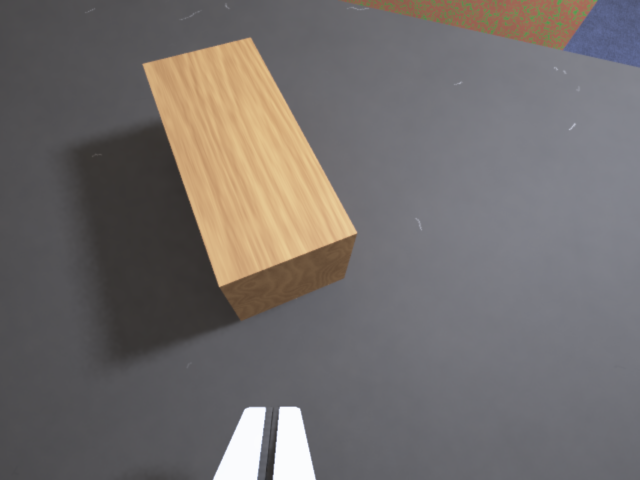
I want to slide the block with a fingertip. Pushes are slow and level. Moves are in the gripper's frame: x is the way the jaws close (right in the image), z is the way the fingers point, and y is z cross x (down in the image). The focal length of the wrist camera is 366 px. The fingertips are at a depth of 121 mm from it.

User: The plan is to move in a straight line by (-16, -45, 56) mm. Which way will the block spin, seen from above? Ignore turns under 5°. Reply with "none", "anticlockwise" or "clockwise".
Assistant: none

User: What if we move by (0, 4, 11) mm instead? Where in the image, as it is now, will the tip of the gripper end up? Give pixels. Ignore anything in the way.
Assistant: (276, 393)

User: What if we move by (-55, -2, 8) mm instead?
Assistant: (113, 388)

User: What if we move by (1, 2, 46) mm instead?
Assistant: (285, 326)
